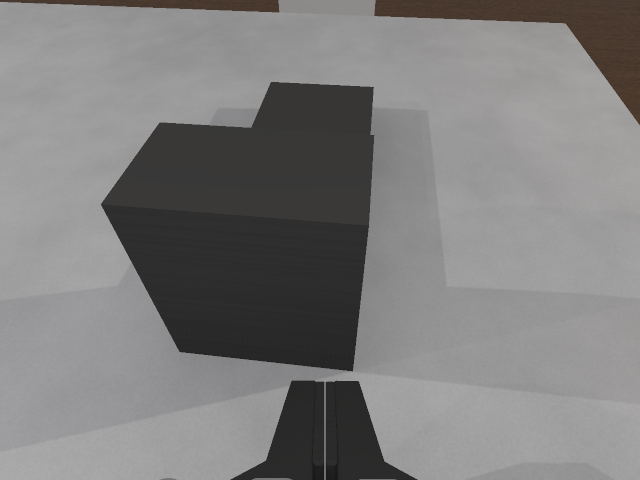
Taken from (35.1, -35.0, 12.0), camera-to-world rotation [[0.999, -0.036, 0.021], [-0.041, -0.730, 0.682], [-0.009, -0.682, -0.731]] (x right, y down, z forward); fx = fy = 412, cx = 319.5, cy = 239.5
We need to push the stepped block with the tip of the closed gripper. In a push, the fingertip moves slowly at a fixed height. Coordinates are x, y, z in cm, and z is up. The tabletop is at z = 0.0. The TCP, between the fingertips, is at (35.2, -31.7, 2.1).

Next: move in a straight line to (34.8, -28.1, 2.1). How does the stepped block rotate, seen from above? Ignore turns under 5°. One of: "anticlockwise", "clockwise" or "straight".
straight

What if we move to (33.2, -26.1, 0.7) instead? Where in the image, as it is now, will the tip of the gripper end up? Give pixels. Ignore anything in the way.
(260, 275)

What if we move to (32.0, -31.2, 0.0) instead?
(205, 440)
